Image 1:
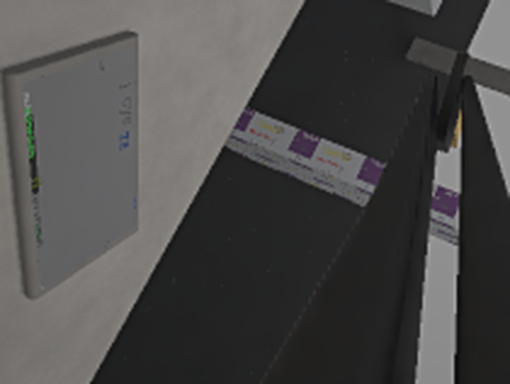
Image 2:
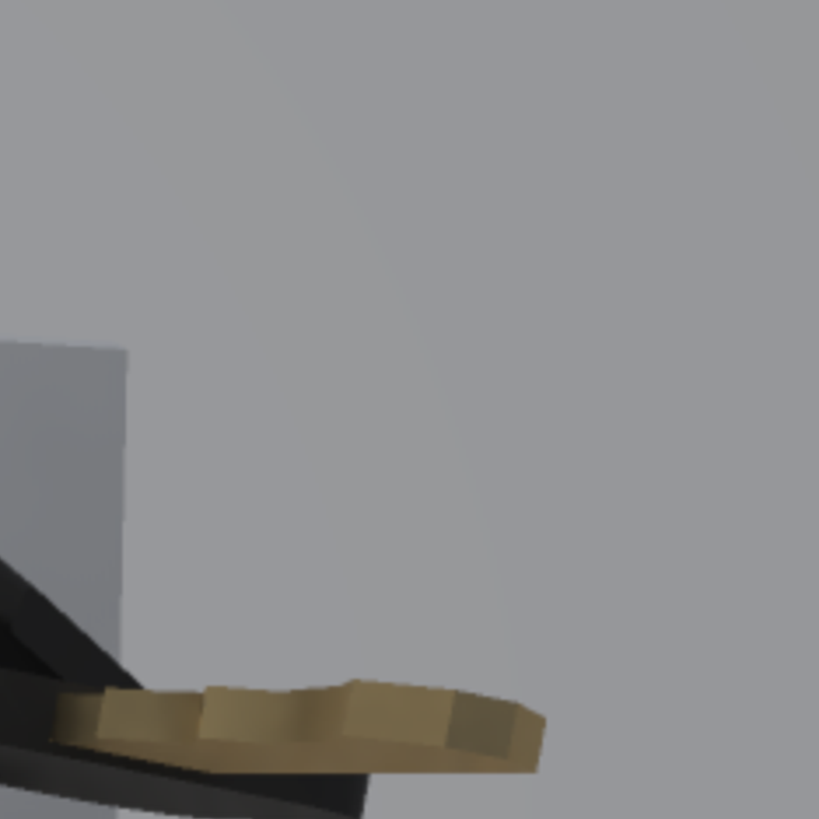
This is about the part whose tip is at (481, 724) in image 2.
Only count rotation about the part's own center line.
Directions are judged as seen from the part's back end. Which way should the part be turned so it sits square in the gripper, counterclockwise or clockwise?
Counterclockwise
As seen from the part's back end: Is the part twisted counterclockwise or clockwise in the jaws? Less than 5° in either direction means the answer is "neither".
Clockwise
